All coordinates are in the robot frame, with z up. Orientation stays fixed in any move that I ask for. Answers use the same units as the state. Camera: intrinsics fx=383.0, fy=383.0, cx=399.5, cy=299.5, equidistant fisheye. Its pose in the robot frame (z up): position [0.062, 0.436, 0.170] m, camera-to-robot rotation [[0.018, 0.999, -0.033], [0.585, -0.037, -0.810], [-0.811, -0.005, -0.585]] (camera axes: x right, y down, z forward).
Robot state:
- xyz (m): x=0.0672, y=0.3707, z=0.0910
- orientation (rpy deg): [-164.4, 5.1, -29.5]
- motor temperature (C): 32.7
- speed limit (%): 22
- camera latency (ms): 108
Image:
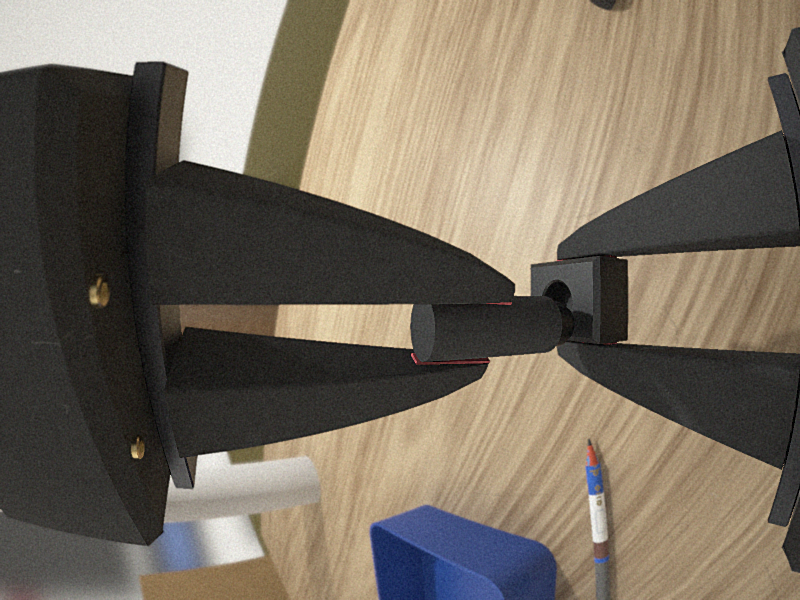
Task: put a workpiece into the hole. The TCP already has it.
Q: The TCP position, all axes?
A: x=0.0672, y=0.3707, z=0.0910
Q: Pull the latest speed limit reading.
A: 22%
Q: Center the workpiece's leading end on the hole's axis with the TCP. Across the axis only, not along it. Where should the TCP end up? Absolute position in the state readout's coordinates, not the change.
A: x=0.0607, y=0.3646, z=0.0893
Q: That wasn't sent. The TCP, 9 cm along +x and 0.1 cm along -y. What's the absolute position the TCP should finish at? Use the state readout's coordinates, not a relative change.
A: x=0.1572, y=0.3697, z=0.0910
